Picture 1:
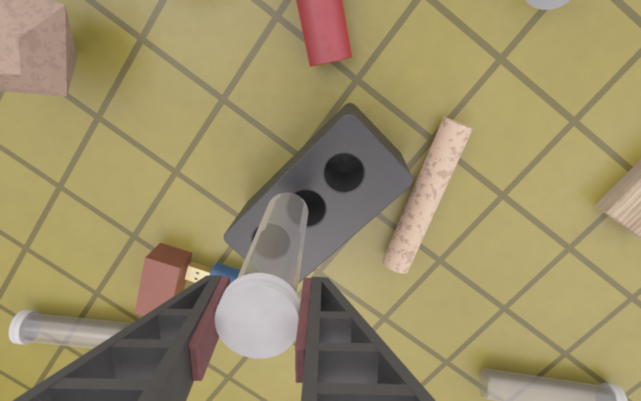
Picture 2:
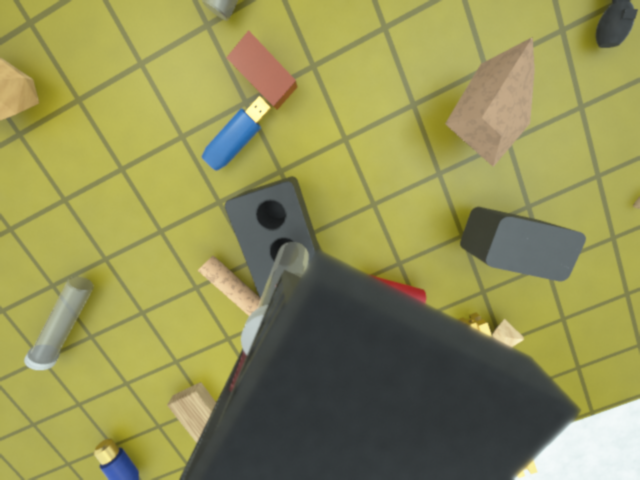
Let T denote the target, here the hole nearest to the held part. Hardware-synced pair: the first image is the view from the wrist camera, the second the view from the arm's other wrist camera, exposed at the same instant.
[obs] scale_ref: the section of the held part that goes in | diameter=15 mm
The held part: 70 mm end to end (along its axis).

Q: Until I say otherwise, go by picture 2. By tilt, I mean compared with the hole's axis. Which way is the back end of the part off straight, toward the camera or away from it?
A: Away from the camera, by 3°.
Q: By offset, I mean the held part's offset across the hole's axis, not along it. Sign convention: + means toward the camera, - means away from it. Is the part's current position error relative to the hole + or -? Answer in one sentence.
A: The error is +.
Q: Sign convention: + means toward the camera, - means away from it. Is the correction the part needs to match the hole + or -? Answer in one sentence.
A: The correction is -.
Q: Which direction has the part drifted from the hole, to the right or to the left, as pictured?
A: It has drifted to the right.
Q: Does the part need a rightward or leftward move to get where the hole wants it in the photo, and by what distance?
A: Leftward, 5.2 mm
